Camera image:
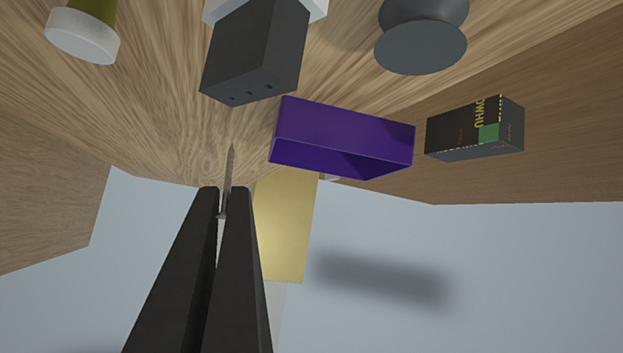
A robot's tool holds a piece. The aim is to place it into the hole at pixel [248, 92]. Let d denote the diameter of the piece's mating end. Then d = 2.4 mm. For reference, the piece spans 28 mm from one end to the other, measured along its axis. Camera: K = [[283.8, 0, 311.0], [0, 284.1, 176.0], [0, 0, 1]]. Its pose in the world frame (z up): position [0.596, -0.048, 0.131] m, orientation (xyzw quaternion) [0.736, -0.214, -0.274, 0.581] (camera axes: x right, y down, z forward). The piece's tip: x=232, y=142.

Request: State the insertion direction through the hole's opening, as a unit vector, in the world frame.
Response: [0.00, 0.00, -1.00]
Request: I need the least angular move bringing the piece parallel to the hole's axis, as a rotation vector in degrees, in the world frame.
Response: [4, -16, 0]
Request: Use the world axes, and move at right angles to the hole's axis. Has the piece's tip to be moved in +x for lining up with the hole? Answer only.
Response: no
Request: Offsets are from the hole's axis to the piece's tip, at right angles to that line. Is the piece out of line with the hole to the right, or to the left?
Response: left
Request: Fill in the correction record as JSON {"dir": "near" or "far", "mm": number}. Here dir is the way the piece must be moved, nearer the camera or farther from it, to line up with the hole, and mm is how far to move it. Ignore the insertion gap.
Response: {"dir": "far", "mm": 5.2}
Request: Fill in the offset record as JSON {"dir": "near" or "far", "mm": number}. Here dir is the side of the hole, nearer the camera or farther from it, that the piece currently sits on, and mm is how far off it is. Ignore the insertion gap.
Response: {"dir": "near", "mm": 5.2}
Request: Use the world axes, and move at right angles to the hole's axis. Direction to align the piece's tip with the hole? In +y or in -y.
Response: -y
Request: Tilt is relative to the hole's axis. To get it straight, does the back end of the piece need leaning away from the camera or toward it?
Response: Away from the camera
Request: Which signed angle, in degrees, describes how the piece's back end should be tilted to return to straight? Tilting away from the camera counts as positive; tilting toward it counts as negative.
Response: +16°
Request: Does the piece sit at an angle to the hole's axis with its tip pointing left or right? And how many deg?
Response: 5° left
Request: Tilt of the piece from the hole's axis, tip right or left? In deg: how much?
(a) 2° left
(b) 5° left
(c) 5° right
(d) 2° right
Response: b
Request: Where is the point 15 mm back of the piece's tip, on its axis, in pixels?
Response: x=227, y=180
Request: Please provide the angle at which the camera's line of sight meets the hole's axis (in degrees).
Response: 66
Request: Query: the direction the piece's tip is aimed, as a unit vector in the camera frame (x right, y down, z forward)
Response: [-0.01, -0.92, 0.40]
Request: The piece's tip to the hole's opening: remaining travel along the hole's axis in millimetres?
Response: 22.8 mm
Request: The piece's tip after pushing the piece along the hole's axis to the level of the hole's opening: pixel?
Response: x=244, y=86
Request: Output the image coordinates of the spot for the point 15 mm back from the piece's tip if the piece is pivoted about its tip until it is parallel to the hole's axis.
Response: x=223, y=182
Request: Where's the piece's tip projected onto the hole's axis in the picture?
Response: x=237, y=147
